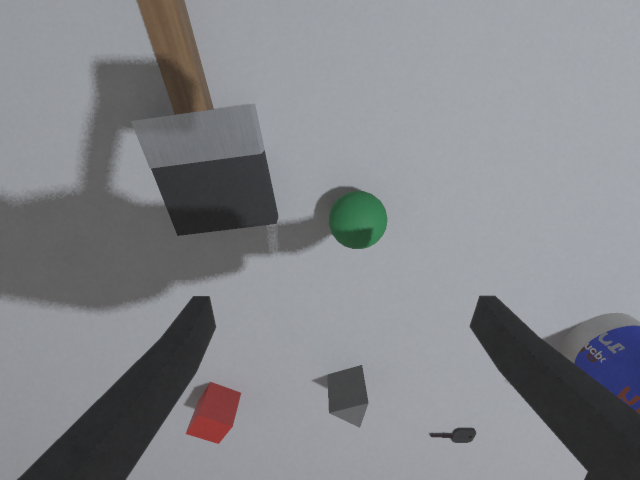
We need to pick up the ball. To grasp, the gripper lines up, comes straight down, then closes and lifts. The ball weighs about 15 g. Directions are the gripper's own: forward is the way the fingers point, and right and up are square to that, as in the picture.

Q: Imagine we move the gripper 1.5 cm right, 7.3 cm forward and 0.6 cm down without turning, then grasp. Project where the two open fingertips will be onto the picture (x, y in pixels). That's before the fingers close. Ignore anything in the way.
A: (280, 235) and (434, 235)

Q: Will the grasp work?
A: No
